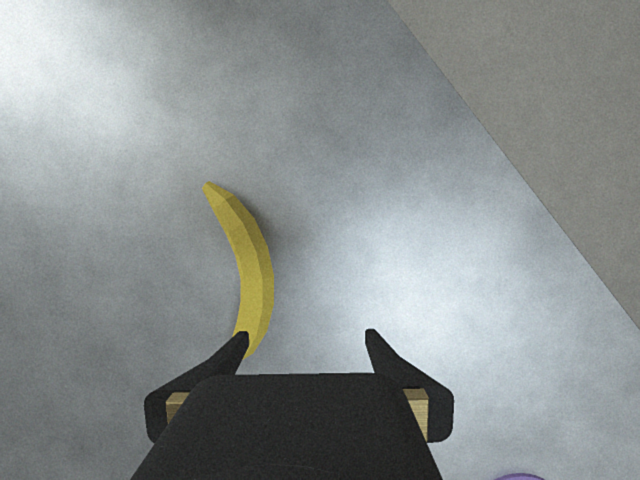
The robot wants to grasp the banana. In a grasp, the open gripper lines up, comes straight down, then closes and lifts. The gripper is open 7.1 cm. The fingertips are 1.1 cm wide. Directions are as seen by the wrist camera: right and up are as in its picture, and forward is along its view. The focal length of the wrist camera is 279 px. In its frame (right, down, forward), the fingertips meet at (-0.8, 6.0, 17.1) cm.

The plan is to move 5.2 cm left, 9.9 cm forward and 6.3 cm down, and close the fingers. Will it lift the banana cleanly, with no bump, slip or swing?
No.

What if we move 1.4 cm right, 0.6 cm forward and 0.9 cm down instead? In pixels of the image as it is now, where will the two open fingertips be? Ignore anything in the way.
(273, 349) and (386, 348)

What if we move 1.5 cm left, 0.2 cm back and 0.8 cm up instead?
(223, 327) and (340, 325)

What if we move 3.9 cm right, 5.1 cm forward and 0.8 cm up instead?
(314, 306) and (404, 304)

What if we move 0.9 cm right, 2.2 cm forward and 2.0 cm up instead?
(270, 298) and (372, 297)
